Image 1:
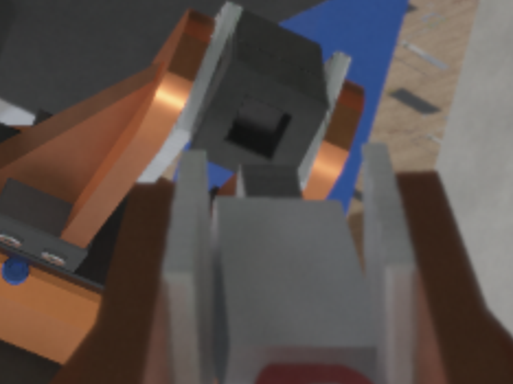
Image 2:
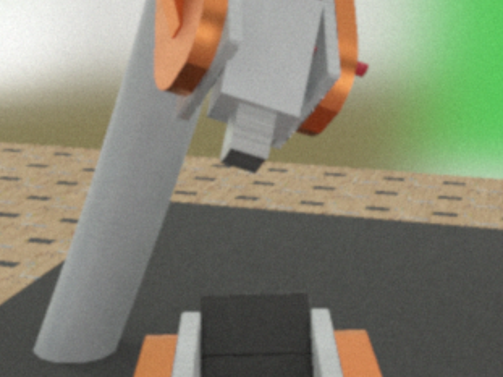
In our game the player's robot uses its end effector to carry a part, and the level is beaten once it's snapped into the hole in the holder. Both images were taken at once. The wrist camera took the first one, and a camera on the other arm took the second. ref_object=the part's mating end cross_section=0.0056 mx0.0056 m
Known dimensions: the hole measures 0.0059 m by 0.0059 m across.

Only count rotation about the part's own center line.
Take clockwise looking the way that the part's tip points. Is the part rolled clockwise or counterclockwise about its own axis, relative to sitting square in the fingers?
Clockwise
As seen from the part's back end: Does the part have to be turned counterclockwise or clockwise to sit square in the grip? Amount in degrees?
Counterclockwise, 10°
